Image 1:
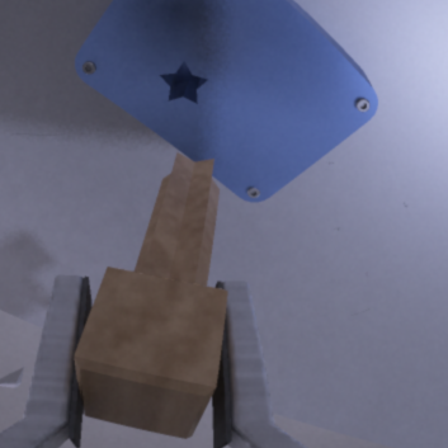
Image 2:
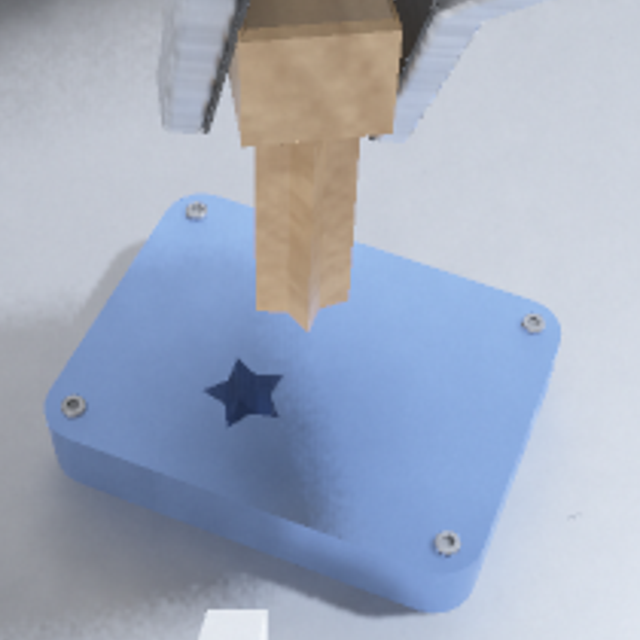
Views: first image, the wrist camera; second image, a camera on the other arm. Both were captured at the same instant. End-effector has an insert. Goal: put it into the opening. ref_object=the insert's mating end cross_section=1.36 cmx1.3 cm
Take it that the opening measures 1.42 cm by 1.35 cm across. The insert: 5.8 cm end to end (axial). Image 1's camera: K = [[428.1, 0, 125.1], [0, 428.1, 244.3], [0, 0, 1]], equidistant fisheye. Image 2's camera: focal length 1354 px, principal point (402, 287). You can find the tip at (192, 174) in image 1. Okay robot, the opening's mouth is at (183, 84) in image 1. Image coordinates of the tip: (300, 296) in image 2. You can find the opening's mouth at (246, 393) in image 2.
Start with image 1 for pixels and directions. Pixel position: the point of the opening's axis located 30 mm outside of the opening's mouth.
(164, 135)
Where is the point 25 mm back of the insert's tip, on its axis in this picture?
(176, 249)
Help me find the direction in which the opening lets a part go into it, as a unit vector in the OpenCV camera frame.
[0.26, -0.70, 0.67]
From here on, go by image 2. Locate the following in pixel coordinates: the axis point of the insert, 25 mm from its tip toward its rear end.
(303, 177)
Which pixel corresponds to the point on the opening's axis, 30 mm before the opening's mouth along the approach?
(240, 284)
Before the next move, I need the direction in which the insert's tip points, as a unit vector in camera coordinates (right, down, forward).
[-0.08, 0.64, 0.77]
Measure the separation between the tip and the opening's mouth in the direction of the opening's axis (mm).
34.1
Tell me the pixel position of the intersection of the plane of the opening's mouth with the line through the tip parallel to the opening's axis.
(299, 420)
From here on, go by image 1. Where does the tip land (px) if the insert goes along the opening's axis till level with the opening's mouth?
(208, 109)
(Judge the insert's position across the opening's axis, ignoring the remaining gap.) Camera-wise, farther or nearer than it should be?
Farther
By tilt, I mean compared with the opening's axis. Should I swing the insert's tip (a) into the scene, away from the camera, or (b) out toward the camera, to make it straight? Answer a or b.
b
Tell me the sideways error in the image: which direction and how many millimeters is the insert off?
Right, 8.9 mm
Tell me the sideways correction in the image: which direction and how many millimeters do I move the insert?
Left, 8.9 mm
